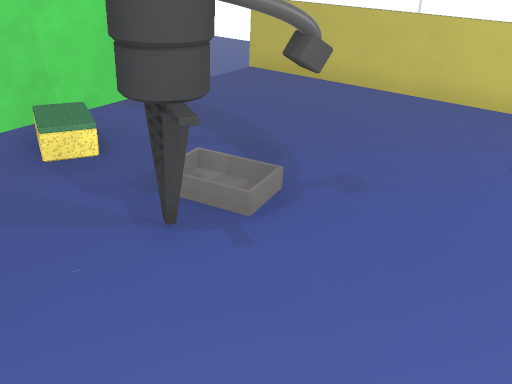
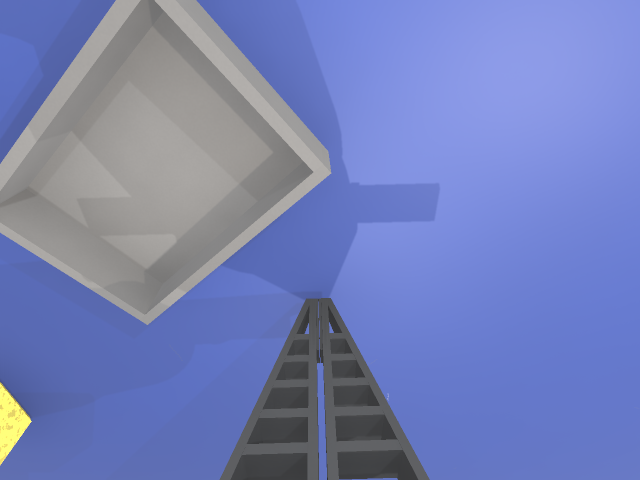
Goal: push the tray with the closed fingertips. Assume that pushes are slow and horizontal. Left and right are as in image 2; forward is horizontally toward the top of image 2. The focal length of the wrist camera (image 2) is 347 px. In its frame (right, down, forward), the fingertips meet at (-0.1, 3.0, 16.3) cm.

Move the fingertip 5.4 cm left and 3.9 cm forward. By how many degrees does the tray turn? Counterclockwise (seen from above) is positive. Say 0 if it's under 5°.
-18

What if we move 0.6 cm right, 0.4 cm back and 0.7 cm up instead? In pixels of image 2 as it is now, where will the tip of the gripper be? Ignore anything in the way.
(331, 322)
